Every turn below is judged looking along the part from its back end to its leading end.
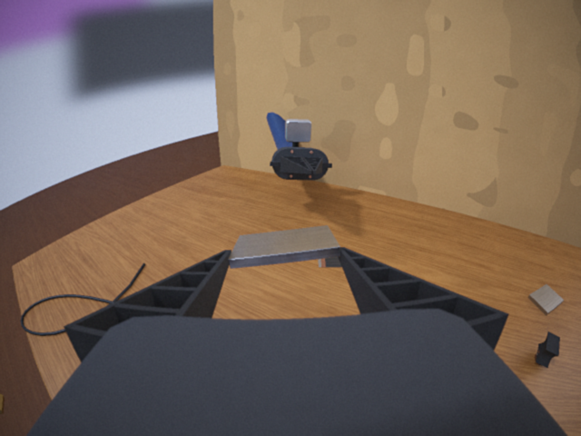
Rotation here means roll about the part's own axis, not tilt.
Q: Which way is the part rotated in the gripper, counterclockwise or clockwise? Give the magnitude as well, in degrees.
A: Counterclockwise, 5°
